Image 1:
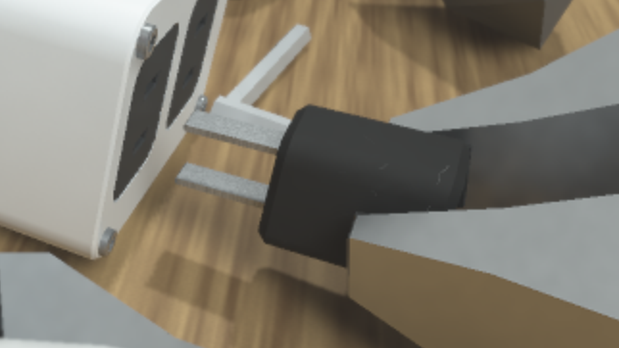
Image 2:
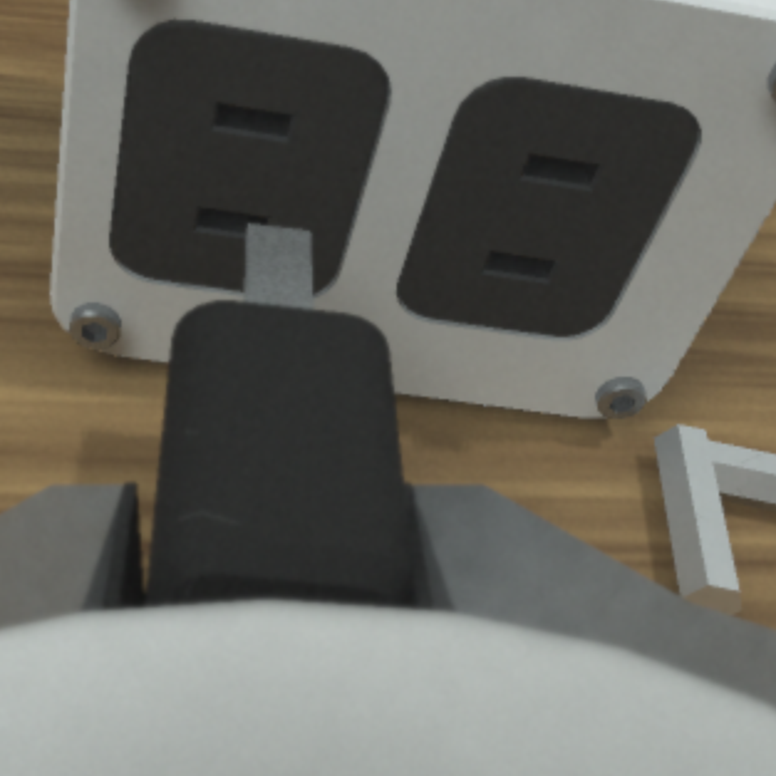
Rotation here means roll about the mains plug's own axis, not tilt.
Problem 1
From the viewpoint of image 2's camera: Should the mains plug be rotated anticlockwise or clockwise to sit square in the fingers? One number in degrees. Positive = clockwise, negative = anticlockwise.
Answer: -7.8
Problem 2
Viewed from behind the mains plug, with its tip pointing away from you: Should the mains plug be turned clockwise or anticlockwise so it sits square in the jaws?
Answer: Anticlockwise
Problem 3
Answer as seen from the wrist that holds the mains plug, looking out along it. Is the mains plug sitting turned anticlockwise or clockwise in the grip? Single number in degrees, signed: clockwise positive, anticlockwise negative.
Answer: +7.8
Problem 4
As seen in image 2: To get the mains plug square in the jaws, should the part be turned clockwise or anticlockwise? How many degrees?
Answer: 7.8° anticlockwise
